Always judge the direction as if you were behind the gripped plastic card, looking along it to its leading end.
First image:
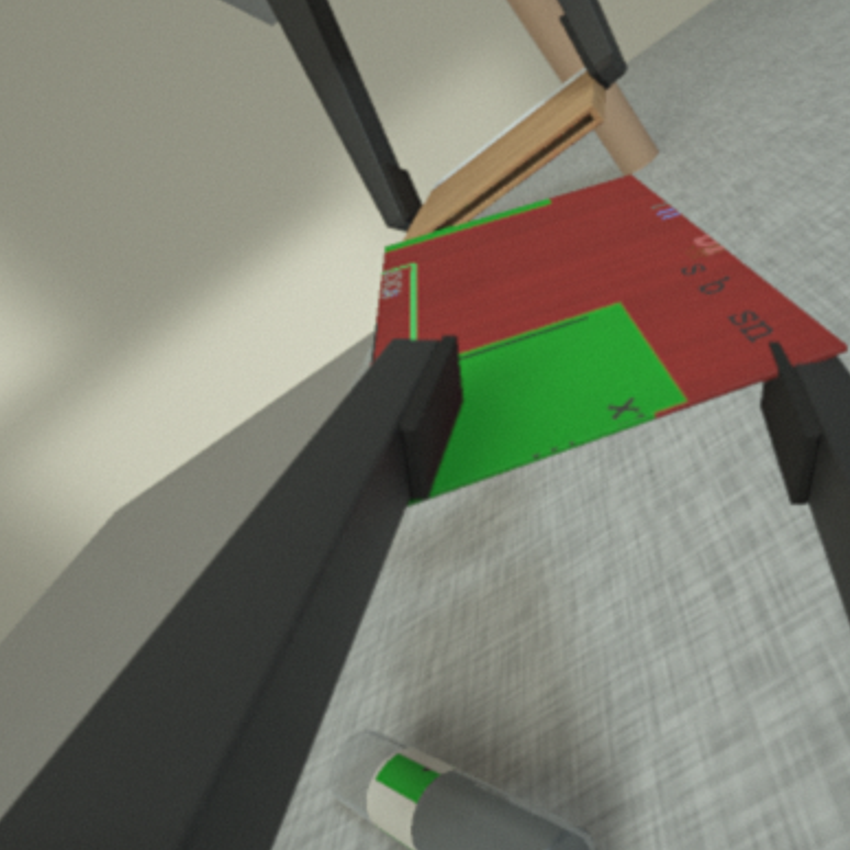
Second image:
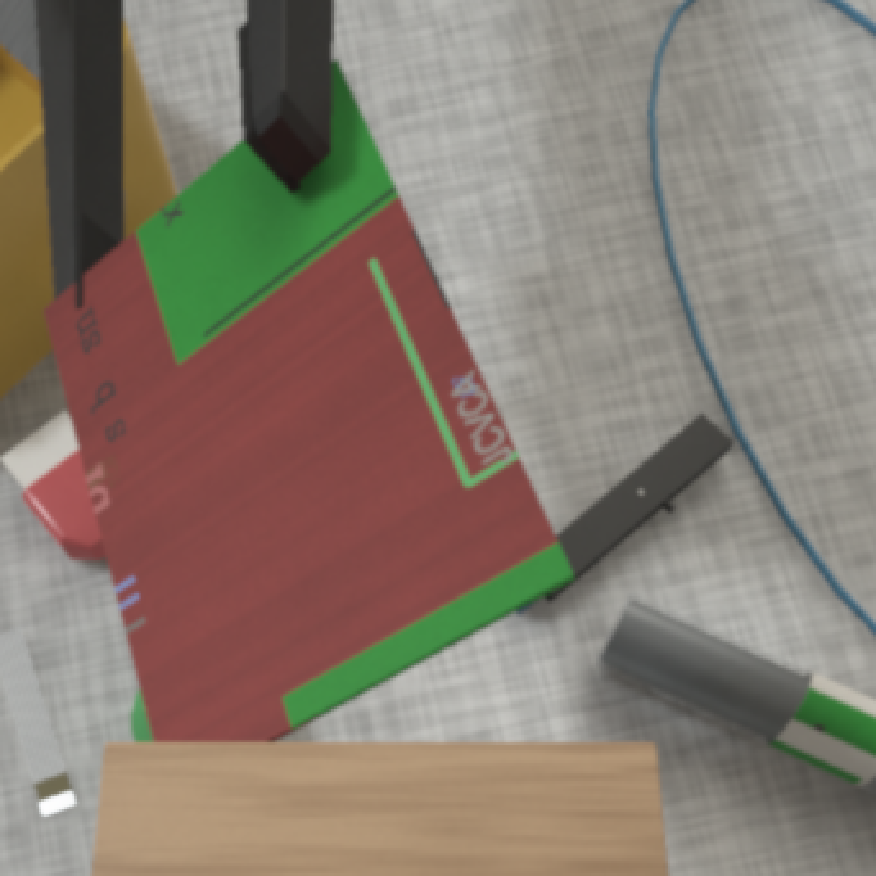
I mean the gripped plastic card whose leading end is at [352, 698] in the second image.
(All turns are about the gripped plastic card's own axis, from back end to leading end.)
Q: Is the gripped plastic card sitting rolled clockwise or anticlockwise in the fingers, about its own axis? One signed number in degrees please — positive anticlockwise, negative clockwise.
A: +14.1
